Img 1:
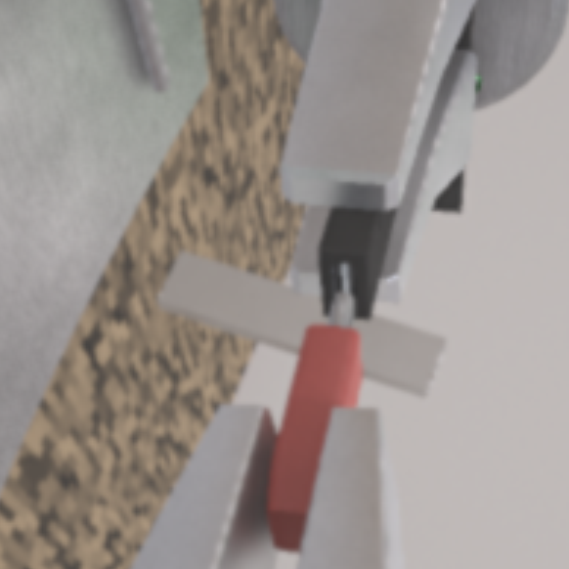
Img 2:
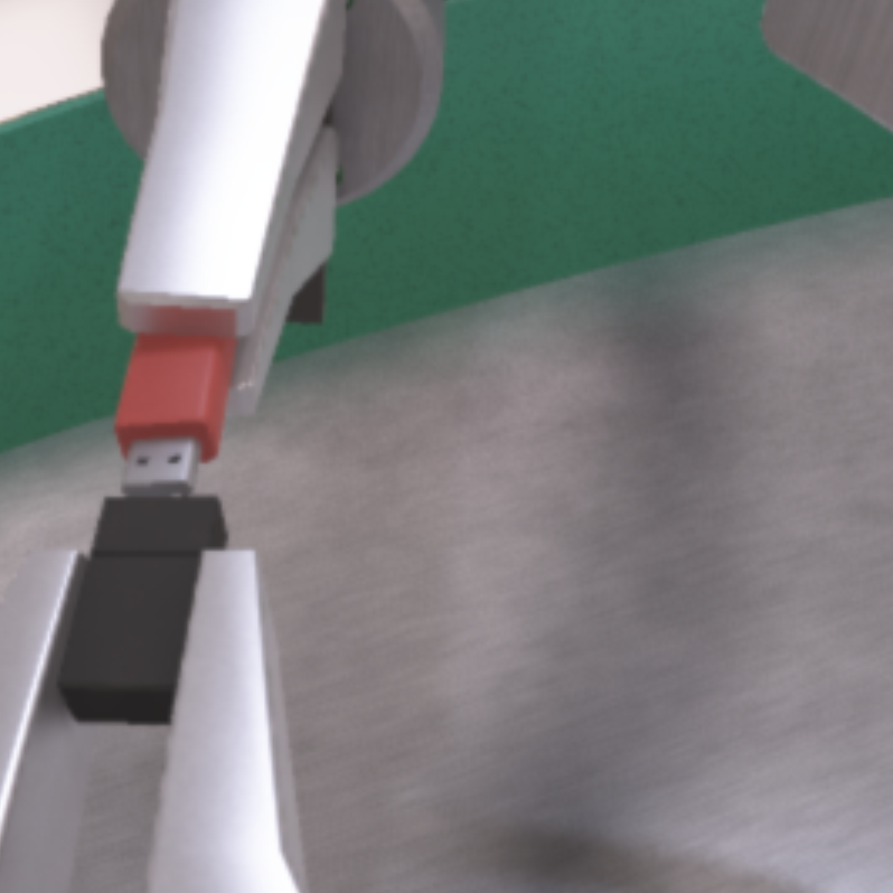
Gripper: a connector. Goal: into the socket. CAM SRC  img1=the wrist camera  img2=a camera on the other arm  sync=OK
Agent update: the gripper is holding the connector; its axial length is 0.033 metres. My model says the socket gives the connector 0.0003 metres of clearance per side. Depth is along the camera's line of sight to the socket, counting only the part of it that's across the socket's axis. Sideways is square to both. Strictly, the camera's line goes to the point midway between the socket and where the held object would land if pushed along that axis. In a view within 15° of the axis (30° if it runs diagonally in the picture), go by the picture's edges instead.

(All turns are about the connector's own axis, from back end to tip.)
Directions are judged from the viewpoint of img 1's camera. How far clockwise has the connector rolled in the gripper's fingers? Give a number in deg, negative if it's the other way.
8

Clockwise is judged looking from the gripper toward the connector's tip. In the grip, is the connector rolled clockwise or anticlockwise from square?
clockwise

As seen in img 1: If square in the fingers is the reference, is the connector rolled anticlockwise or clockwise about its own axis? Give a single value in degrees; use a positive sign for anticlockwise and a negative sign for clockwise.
-8

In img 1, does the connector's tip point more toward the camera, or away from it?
away

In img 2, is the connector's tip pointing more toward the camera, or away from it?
toward
